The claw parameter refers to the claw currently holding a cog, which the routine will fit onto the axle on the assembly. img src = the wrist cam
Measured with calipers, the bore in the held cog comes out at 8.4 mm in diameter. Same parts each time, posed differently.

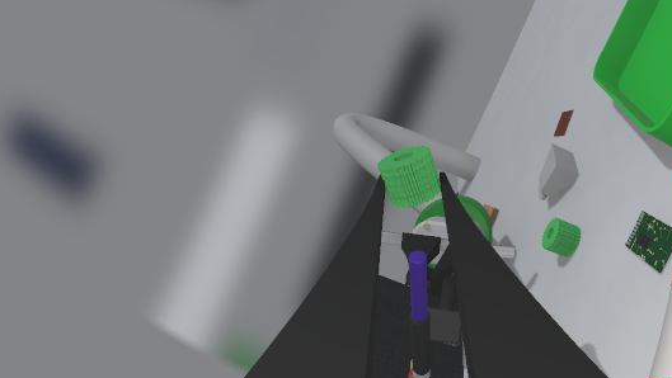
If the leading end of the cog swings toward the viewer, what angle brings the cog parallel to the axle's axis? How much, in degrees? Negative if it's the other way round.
-14.7

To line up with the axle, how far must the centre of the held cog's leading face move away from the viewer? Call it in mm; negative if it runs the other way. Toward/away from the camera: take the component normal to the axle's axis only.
-13

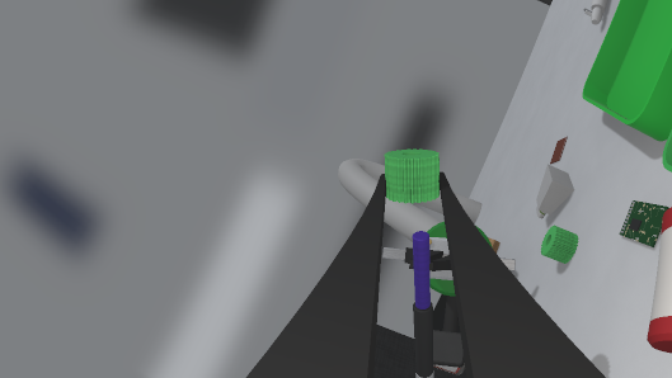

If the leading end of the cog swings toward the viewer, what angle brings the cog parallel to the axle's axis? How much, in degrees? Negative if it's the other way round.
-12.7

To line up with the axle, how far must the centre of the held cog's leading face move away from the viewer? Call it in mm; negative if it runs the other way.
7

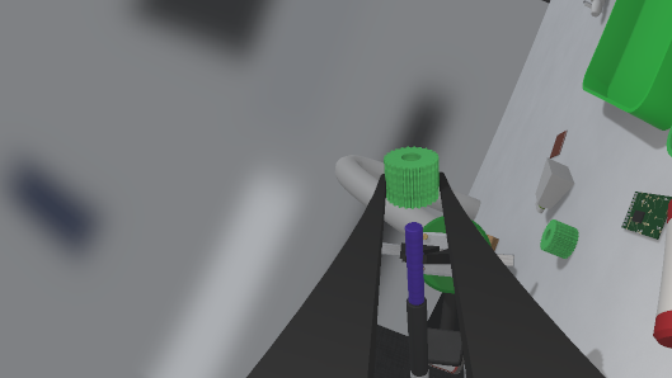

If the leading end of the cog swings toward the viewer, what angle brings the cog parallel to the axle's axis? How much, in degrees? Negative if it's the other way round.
0.0

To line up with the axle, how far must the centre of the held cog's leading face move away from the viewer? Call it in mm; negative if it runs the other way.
0

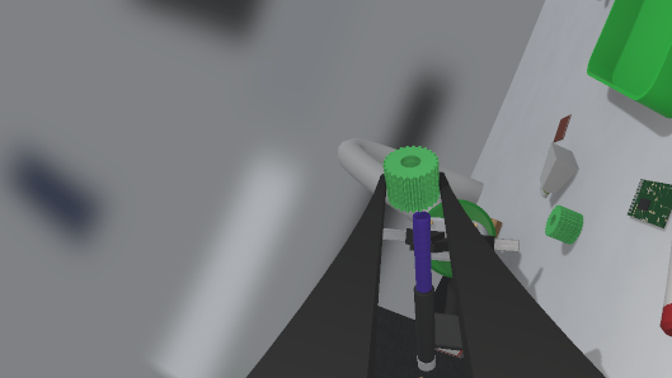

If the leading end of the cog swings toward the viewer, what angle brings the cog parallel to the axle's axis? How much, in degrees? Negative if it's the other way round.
9.8

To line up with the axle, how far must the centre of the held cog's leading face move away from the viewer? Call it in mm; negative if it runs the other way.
0

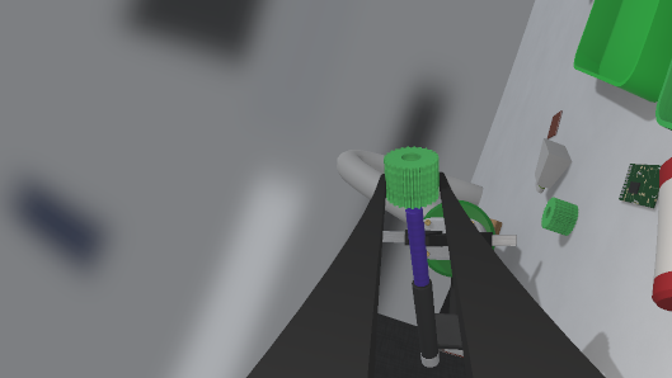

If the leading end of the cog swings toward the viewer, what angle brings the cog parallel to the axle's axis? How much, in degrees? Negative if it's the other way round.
-0.8

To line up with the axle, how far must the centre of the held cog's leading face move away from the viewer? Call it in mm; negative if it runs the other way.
8

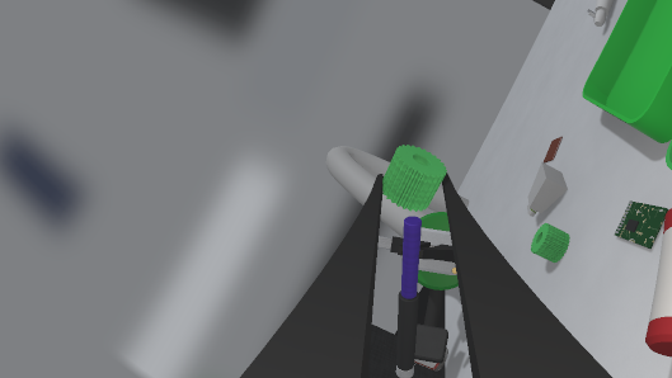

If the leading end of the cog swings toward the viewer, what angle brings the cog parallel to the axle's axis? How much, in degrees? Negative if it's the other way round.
2.4

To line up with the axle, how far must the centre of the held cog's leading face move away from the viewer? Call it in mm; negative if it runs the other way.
2

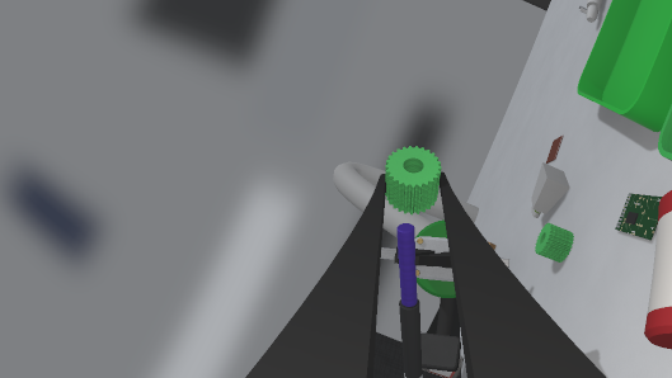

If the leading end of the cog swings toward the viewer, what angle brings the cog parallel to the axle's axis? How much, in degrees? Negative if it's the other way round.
23.6

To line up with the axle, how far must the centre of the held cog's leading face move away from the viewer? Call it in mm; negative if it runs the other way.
-2

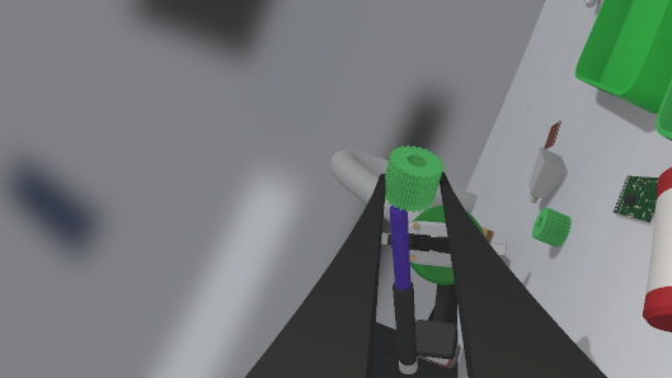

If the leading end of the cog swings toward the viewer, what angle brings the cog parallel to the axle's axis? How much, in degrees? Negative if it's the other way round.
9.9

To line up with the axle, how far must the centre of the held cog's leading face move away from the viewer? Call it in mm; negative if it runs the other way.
1
